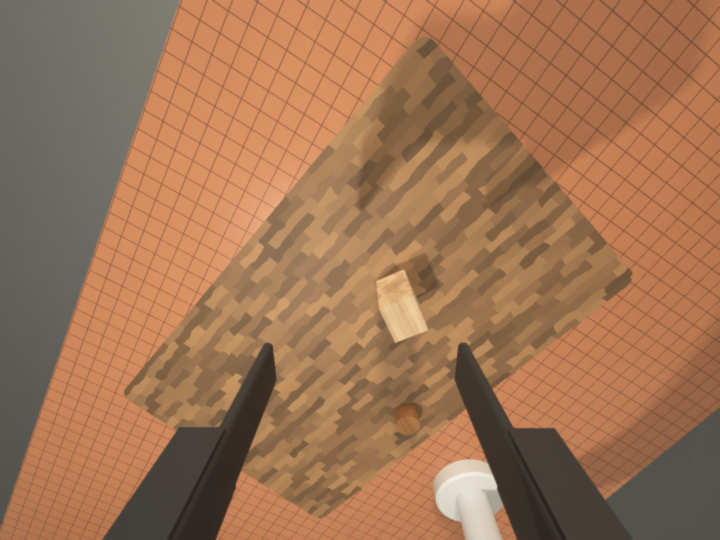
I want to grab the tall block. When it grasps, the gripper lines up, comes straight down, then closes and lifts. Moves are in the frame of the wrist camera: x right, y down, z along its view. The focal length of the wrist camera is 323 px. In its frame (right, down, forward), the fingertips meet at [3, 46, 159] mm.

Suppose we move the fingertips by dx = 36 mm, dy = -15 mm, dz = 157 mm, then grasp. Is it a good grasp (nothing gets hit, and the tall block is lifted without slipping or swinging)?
Yes
